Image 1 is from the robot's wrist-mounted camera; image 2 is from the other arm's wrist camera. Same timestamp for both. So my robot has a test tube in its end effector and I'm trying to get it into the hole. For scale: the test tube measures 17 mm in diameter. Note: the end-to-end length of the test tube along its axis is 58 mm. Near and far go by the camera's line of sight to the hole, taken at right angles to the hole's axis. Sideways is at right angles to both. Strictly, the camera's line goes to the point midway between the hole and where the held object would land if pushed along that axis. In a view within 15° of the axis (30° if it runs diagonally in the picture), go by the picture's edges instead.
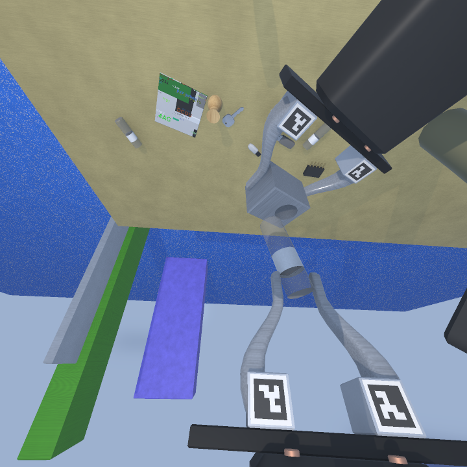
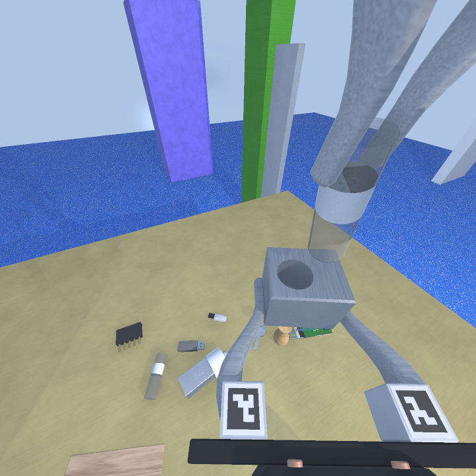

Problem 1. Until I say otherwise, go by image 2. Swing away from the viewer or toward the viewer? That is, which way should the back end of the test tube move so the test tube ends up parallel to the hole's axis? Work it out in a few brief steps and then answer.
If it were straight, the test tube would be seen about 47° from end-on
It's seen about 36° from end-on
Its back end leans 47 - 36 = 11° toward the viewer, so its tip points away from the viewer
Answer: away
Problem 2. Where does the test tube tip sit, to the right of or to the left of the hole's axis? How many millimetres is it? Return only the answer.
right, 8.8 mm
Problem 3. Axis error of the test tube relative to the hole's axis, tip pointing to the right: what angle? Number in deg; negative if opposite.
5
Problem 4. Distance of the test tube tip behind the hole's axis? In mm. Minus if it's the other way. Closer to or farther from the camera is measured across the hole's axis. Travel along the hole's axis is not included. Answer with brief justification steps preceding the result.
Image 2: tip at x=325, y=248, hole at x=295, y=273
Image 1: tip at x=269, y=222, hole at x=286, y=212
Let g be the gap along the axis, d the offset away from image 2's camera, and s the offset to the right in image 2
s ≈ 8.8 mm
In image 2 it looks 17.0 mm out along the axis: 0.61 g + 0.79 d - 0.05 s = 17.0
In image 1 it looks -13.6 mm across the axis (right is positive): -0.99 d - 0.13 s = -13.6
Solving: g = 12.3 mm, d = 12.6 mm
Answer: 12.6
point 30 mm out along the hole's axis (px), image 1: x=293, y=242
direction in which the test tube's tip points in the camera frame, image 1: [-0.22, -0.78, 0.58]
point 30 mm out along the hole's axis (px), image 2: x=309, y=232
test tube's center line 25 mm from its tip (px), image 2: x=336, y=214
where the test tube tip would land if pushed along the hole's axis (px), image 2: x=318, y=263
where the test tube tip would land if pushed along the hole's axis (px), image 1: x=268, y=211
